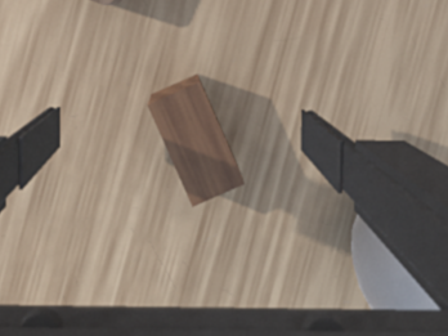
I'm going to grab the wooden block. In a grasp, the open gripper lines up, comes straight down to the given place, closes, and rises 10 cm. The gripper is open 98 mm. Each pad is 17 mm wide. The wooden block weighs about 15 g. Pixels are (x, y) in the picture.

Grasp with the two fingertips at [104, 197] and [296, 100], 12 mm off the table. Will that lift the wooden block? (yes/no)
yes
